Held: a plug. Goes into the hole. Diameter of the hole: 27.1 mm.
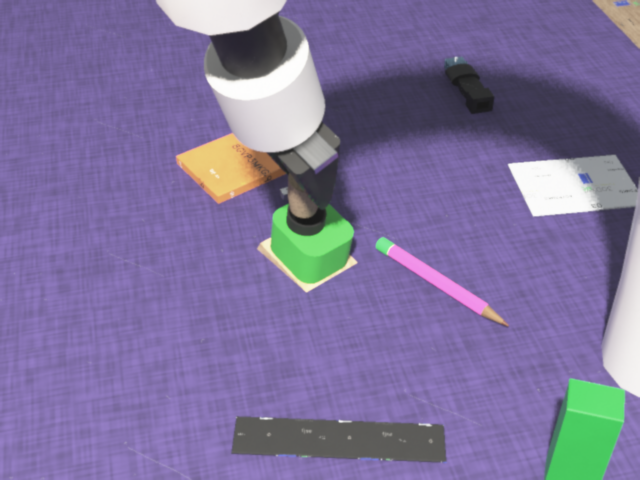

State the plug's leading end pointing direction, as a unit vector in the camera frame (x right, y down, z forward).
[-0.10, 0.65, 0.75]
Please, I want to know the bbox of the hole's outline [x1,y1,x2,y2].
[289, 199, 324, 225]
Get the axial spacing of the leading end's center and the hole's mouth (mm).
6.2
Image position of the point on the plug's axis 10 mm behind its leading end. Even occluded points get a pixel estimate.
x=304, y=198
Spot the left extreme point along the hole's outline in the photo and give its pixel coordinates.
x=289, y=209
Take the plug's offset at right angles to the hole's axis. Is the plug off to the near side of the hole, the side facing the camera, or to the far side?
near
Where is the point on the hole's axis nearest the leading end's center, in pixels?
x=307, y=206
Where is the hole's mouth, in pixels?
x=306, y=212
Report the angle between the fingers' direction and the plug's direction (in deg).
21
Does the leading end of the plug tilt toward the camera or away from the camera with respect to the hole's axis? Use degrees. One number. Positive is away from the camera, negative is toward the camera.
0
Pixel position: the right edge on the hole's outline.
x=324, y=214
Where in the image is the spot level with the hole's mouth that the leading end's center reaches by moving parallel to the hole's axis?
x=302, y=213
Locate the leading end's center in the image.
x=303, y=207
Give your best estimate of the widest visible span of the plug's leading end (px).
27
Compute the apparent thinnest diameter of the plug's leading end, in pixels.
19
